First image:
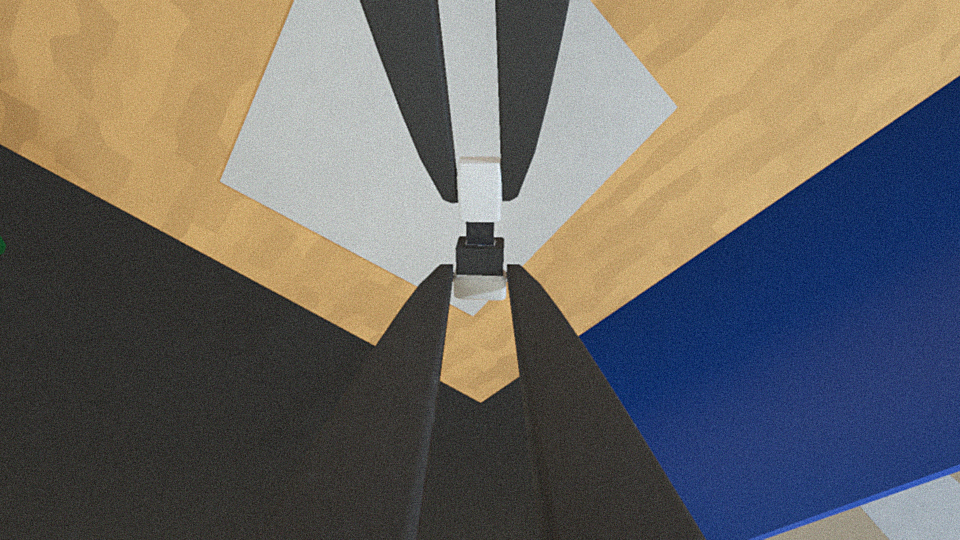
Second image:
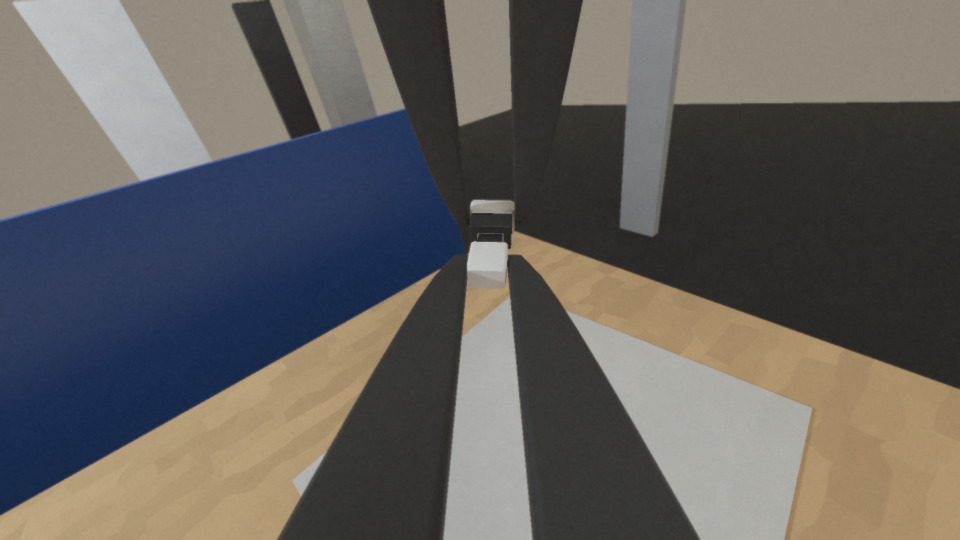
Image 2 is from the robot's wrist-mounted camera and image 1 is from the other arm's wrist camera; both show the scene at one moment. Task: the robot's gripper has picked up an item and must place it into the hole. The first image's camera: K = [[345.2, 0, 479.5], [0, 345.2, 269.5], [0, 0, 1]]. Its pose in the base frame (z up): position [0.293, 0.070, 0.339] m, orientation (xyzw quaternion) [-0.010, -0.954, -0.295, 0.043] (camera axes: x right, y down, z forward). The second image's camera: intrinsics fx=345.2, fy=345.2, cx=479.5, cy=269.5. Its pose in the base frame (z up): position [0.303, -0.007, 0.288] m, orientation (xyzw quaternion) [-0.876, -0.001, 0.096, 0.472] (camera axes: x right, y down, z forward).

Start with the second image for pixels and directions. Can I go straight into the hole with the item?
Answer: Not yet. Tilt the item's rear end 5° to the far side, pivoting on its leading end. Then push it straight in.

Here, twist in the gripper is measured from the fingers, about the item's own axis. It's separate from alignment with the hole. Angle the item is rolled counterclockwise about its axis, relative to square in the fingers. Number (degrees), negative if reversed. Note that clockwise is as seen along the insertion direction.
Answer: 0
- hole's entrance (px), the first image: [480, 242]
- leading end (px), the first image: [480, 241]
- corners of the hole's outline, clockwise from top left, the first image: [467, 239], [494, 240], [494, 245], [466, 244]
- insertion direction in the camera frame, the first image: [0.00, 0.87, 0.50]
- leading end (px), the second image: [490, 238]
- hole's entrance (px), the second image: [490, 237]
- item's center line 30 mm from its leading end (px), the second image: [487, 271]
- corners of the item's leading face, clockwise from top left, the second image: [478, 233], [502, 234], [502, 242], [478, 241]
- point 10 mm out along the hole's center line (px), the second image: [489, 249]
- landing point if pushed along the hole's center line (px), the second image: [490, 237]
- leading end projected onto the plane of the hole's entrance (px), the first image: [480, 242]
